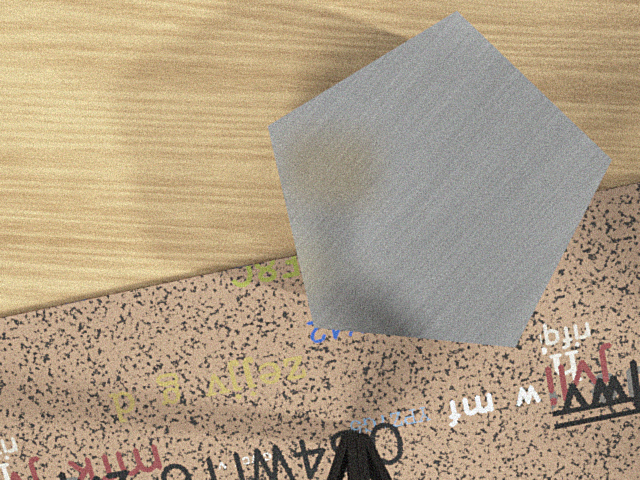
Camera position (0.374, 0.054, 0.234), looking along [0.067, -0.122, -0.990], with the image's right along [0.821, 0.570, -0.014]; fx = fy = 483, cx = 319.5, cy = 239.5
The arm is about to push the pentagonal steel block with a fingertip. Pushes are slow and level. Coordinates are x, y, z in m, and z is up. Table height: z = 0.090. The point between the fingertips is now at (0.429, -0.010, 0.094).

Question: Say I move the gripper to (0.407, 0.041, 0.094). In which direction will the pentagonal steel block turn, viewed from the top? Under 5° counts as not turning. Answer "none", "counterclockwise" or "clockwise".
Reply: none
